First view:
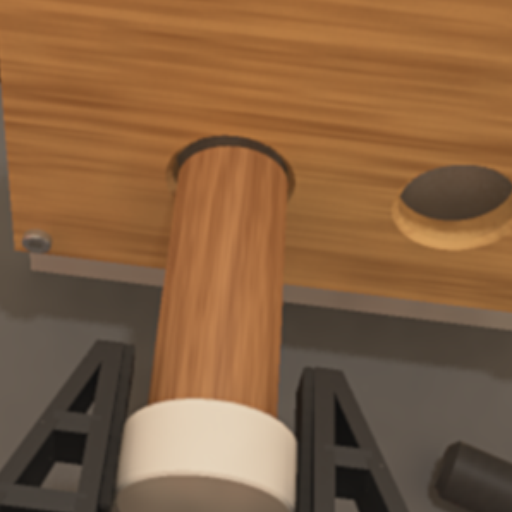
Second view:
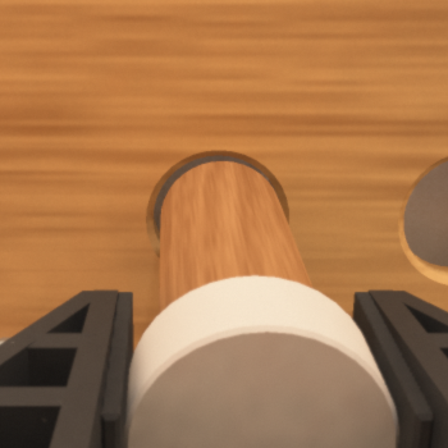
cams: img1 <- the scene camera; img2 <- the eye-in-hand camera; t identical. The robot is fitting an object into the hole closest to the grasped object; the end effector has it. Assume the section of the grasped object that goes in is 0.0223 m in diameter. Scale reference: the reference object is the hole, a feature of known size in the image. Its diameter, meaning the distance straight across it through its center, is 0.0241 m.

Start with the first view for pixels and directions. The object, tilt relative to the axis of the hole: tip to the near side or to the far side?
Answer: near side

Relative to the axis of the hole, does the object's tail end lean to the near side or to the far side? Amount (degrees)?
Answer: 3° to the far side

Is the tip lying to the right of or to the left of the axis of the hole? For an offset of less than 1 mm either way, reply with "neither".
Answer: neither

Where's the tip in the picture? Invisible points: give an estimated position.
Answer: [232, 182]

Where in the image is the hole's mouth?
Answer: [230, 180]

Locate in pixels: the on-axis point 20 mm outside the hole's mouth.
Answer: [222, 258]

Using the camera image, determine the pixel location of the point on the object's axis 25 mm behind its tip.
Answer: [223, 285]

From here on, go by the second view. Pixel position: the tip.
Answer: [220, 218]

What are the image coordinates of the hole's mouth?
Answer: [217, 220]

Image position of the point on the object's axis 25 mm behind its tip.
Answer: [231, 276]

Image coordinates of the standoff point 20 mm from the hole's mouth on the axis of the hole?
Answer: [224, 258]

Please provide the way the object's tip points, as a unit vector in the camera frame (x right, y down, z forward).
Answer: [0.00, -0.34, 0.94]

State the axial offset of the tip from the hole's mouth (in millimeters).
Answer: 0.7

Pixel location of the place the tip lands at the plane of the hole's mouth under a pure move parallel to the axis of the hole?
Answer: [220, 217]

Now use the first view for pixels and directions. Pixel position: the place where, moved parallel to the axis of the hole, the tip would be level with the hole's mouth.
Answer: [232, 179]
